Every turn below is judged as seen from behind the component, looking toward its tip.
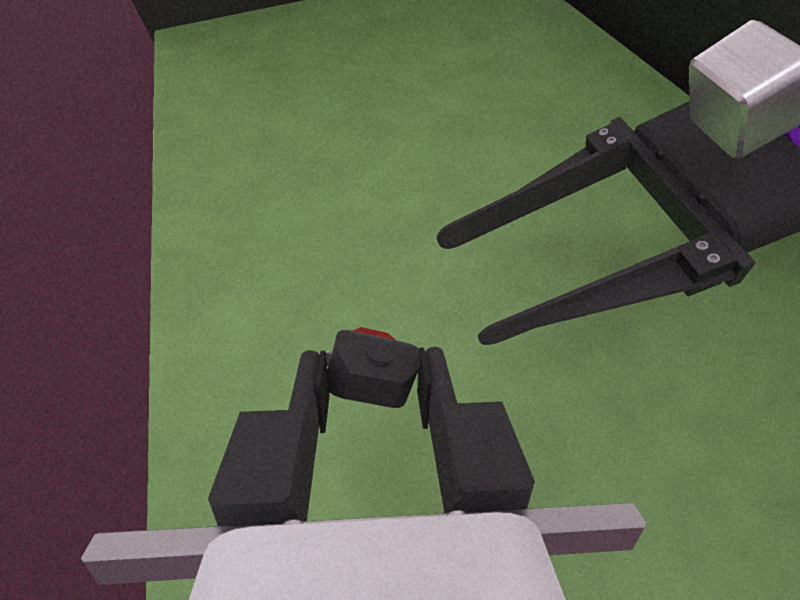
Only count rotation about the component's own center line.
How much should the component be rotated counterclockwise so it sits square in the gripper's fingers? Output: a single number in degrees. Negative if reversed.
+15
